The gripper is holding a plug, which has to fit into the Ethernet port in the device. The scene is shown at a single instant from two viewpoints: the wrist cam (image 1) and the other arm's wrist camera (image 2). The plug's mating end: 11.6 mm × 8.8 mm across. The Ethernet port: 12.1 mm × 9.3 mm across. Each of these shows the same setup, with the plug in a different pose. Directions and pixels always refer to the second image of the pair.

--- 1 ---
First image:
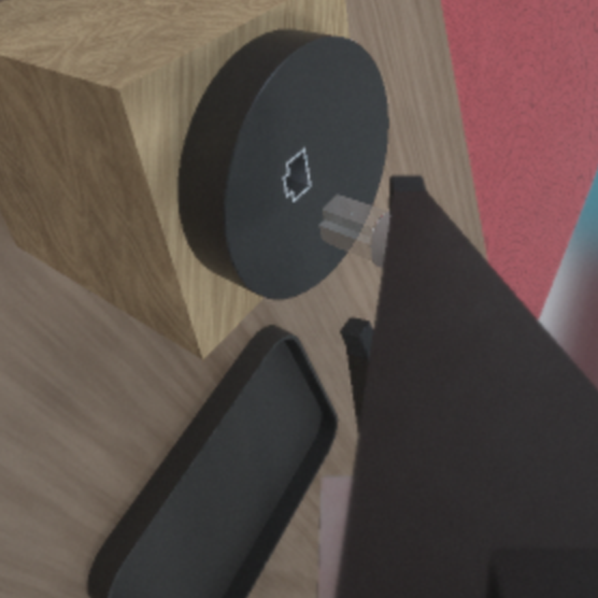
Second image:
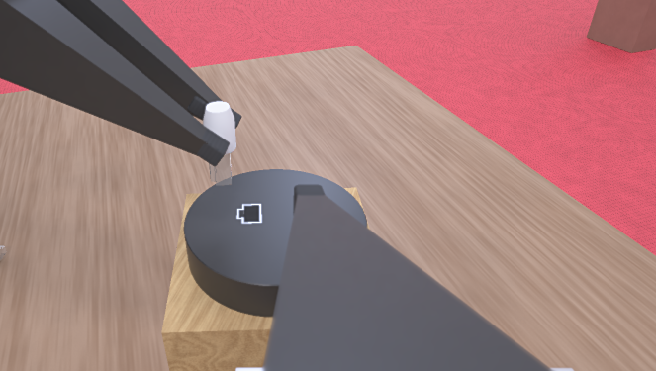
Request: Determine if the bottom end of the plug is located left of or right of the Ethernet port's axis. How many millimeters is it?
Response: 11 mm left
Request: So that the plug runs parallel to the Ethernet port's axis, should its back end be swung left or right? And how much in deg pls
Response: 0 degrees
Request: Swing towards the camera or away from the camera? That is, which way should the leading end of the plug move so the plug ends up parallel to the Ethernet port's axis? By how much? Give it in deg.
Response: 0 degrees

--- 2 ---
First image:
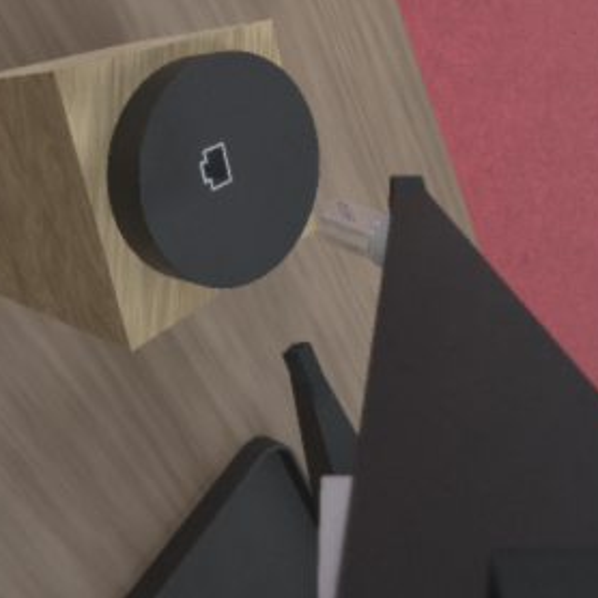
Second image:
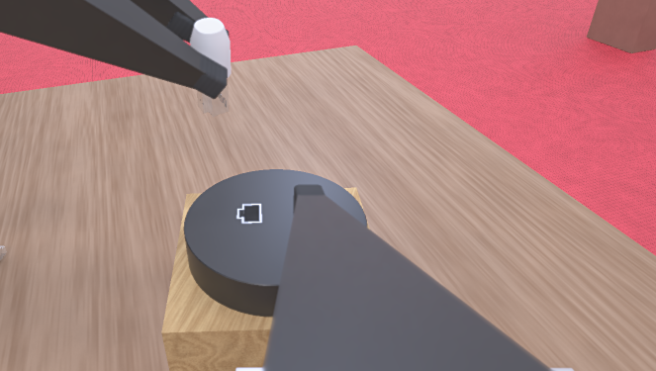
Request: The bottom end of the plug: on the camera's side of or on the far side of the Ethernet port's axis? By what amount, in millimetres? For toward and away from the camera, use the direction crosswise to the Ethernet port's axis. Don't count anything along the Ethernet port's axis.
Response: 7 mm to the camera's side
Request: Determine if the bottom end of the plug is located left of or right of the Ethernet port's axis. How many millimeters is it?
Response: 12 mm left
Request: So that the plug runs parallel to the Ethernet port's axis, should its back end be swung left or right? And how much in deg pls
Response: 2 degrees left
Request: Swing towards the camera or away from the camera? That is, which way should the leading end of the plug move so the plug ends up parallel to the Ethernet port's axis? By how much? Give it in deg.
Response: 14 degrees towards

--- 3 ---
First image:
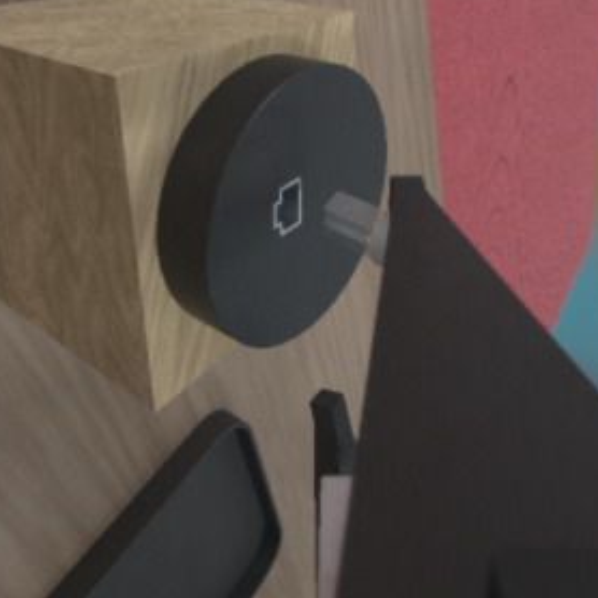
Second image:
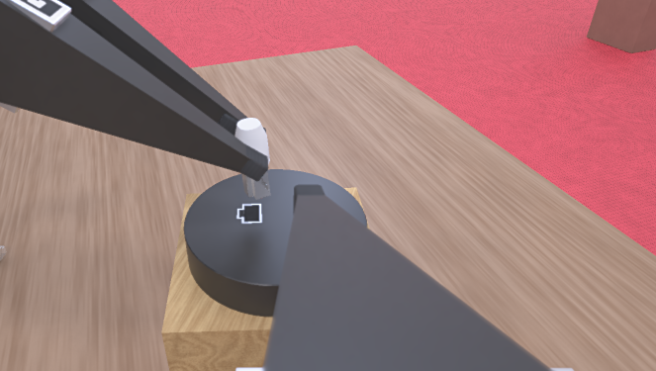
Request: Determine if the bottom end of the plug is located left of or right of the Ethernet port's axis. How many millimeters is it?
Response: 3 mm right
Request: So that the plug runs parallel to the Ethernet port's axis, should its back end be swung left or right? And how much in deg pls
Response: 5 degrees right
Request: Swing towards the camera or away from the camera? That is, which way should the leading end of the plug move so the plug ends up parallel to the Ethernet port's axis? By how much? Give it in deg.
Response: 1 degree towards

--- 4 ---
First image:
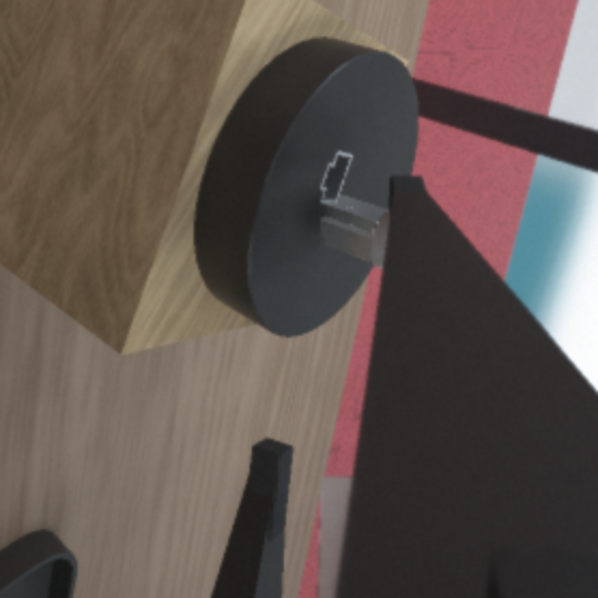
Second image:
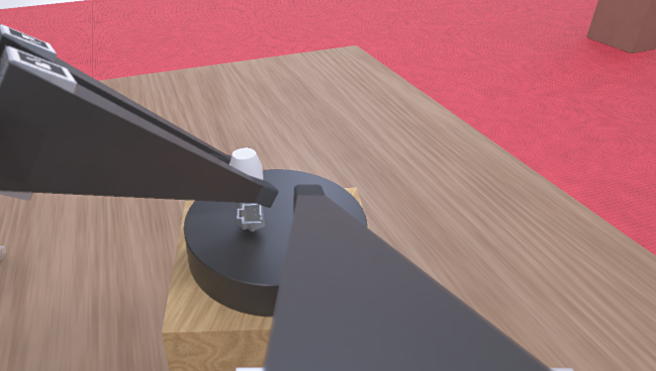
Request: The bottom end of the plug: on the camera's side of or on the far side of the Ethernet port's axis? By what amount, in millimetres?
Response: 10 mm to the camera's side
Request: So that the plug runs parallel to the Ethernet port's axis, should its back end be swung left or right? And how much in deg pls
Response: 3 degrees right
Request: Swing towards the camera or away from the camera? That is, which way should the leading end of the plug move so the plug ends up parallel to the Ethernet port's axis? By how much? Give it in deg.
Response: 4 degrees away
